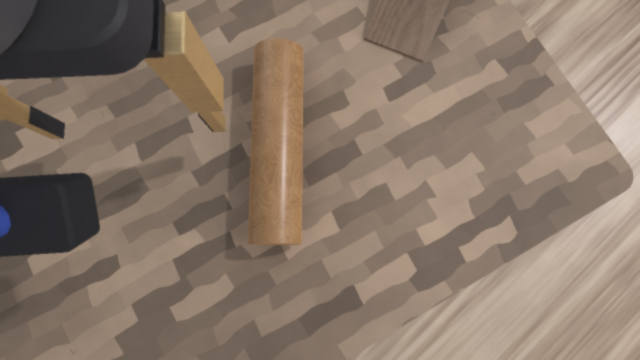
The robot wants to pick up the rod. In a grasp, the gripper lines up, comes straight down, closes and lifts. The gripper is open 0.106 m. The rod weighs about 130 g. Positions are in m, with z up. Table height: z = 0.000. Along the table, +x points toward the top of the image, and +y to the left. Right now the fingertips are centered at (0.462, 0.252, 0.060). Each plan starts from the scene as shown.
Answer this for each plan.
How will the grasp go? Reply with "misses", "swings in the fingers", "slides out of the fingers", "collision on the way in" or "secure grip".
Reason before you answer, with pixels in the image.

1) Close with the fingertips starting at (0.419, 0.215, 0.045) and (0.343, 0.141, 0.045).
Open fingertips: (194, 190) and (293, 298)
Their height above the table: 0.045 m
Way in: clear.
Between the pads: nothing. They close 0.008 m short of it.
Answer: misses

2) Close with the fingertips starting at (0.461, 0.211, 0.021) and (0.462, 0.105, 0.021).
Open fingertips: (210, 143) and (342, 142)
Their height above the table: 0.021 m
Way in: clear.
The fingers overlap it by 0.021 m from their tips.
Width at the pads: 0.040 m
Once gripped, the pads press on it about 5° from head-on.
Weight: about 130 g
Center of mass: (277, 143), 0.001 m horizontally from the middle of where it's gripped
The pads can hold that.
Answer: secure grip

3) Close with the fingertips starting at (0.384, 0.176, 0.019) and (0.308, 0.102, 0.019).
Open fingertips: (252, 240) and (348, 343)
Their height above the table: 0.019 m
Way in: a finger hits the rod at (254, 233).
Answer: collision on the way in

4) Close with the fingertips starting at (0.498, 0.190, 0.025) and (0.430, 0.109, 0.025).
Open fingertips: (237, 98) and (338, 180)
Their height above the table: 0.025 m
Way in: clear.
The fingers overlap it by 0.016 m from their tips.
They meet a corner or a slope.
That's too steep for friction to hold.
Answer: slides out of the fingers

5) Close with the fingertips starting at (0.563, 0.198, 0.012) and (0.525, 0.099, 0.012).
Open fingertips: (234, 32) and (348, 74)
Their height above the table: 0.012 m
Way in: clear.
The fingers overlap it by 0.029 m from their tips.
They meet a corner or a slope.
That's too steep for friction to hold.
Answer: slides out of the fingers

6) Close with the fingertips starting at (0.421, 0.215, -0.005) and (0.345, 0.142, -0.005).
Open fingertips: (211, 197) and (297, 290)
Their height above the table: -0.005 m
Way in: a finger hits the table at (214, 191).
Answer: collision on the way in
